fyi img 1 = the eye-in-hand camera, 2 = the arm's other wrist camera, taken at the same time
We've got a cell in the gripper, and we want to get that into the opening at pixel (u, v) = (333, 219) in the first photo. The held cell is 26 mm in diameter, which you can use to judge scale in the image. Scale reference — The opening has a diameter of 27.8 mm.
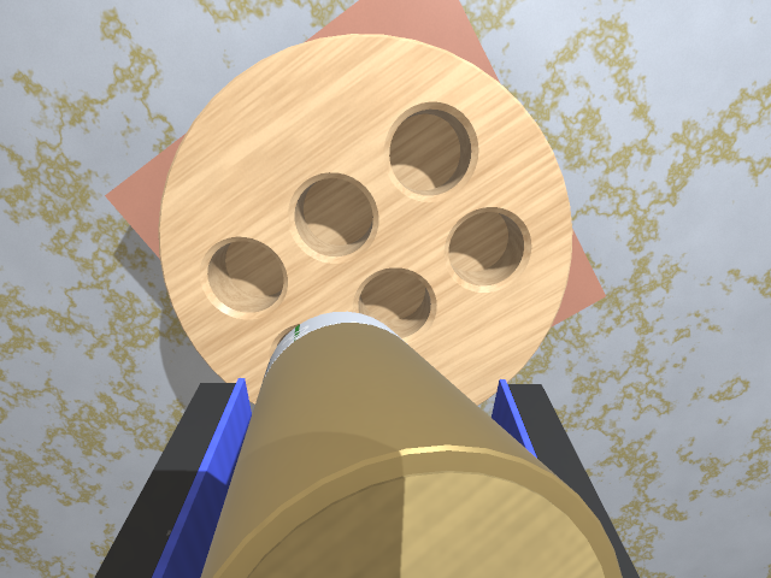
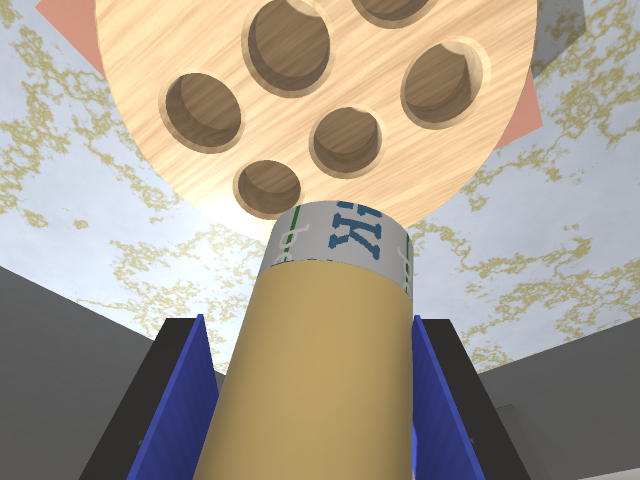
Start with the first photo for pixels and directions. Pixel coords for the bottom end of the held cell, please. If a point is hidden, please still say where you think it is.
(341, 384)
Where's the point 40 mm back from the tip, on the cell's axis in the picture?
(387, 547)
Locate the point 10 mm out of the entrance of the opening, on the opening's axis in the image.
(330, 224)
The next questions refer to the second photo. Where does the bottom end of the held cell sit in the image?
(340, 247)
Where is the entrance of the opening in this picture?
(348, 144)
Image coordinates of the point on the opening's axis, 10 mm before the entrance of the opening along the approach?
(350, 155)
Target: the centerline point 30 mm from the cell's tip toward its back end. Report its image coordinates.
(311, 429)
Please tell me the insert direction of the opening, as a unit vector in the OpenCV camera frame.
[-0.01, -0.64, 0.76]
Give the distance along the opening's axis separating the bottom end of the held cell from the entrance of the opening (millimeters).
80 mm
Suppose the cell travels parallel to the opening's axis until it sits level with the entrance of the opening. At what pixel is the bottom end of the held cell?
(327, 103)
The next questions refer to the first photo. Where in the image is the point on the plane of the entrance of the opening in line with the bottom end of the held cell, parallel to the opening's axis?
(359, 263)
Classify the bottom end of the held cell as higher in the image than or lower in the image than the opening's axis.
lower
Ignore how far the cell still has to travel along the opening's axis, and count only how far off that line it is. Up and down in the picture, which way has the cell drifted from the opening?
Down
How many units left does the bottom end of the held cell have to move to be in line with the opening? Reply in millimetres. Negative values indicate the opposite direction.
9
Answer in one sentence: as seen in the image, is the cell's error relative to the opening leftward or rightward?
Its error is rightward.
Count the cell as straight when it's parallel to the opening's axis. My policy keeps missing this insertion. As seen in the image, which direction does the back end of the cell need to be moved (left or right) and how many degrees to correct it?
Left, 10 degrees
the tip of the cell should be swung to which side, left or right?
right
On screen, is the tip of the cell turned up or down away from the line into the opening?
down
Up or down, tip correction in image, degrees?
Up 14°
